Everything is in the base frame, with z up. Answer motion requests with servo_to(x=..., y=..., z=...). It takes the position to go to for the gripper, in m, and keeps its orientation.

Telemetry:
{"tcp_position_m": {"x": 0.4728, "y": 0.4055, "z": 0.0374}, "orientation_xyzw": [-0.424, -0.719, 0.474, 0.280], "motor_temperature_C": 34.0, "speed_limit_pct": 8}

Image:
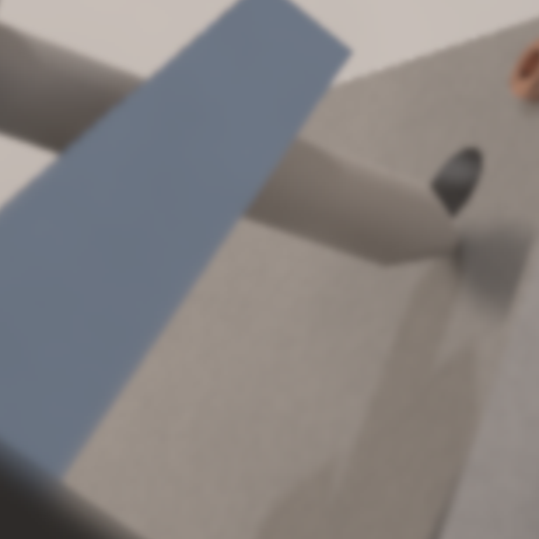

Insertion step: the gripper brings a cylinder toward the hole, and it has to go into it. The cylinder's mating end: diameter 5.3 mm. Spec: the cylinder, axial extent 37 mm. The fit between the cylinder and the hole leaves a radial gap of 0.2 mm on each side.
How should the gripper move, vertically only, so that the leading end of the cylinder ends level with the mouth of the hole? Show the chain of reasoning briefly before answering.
Now at {"x": 0.4728, "y": 0.4055, "z": 0.0374}
Move by {"x": 0.0000, "y": 0.0000, "z": -0.0002}
x: 0.4728 + 0.0000 = 0.4728
y: 0.4055 + 0.0000 = 0.4055
z: 0.0374 - 0.0002 = 0.0372
Final answer: servo_to(x=0.4728, y=0.4055, z=0.0372)
